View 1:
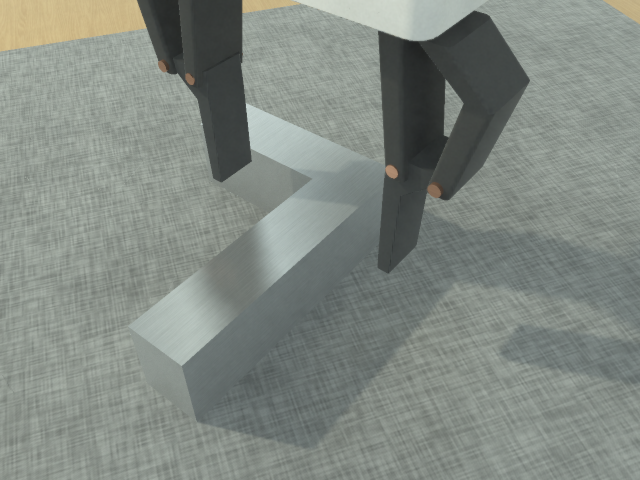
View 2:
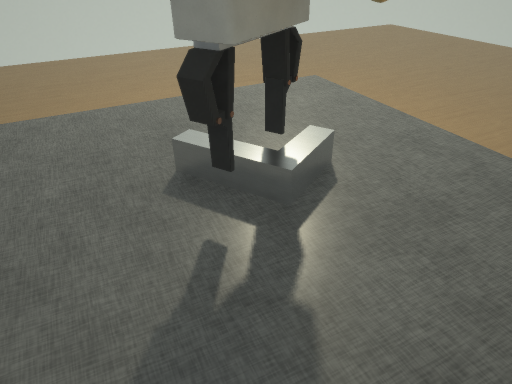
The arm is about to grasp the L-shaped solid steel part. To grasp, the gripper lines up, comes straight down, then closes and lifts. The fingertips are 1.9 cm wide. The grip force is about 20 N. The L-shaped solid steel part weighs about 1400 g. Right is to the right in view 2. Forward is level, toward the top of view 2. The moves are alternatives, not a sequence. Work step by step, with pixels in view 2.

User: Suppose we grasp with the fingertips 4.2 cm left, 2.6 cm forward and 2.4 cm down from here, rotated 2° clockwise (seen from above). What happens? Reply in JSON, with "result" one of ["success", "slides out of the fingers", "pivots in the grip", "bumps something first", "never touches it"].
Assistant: Open fingertips: [180, 176] and [232, 145]
Their height above the table: 1.4 cm
Way in: clear.
The fingers overlap it by 2.1 cm from their tips.
Width at the pads: 2.7 cm
Once gripped, the pads press on it head-on.
Weight: about 1400 g
Center of mass: [261, 161], 5.2 cm horizontally from the middle of where it's gripped
That's more twist than the pads can resist.
Answer: {"result": "pivots in the grip"}

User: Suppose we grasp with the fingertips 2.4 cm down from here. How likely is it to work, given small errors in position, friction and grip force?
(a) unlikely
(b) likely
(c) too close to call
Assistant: Open fingertips: [226, 192] and [273, 155]
Their height above the table: 1.4 cm
Way in: clear.
The fingers overlap it by 2.1 cm from their tips.
Width at the pads: 2.6 cm
Once gripped, the pads press on it head-on.
Weight: about 1400 g
Center of mass: [261, 161], 1.7 cm horizontally from the middle of where it's gripped
The pads can hold that.
Answer: b

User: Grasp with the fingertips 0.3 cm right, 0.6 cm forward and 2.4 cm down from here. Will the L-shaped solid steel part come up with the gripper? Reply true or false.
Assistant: Open fingertips: [231, 188] and [276, 152]
Their height above the table: 1.4 cm
Way in: clear.
The fingers overlap it by 2.1 cm from their tips.
Width at the pads: 2.6 cm
Once gripped, the pads press on it head-on.
Weight: about 1400 g
Center of mass: [261, 161], 1.6 cm horizontally from the middle of where it's gripped
The pads can hold that.
Answer: true

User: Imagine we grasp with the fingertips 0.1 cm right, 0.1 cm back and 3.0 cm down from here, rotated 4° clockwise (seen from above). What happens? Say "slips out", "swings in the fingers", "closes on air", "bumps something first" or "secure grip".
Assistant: Open fingertips: [225, 197] and [276, 162]
Their height above the table: 0.8 cm
Way in: clear.
The fingers overlap it by 2.7 cm from their tips.
Width at the pads: 2.7 cm
Once gripped, the pads press on it head-on.
Weight: about 1400 g
Center of mass: [261, 161], 1.7 cm horizontally from the middle of where it's gripped
The pads can hold that.
Answer: secure grip

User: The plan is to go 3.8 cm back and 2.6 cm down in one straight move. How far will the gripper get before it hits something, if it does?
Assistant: Path of the gripper's tip: [251, 148] to [251, 196]
Height above the table: 3.8 cm to 1.2 cm
After 2.2 cm, a finger hits the L-shaped solid steel part at [285, 144].
Answer: About 2.2 cm
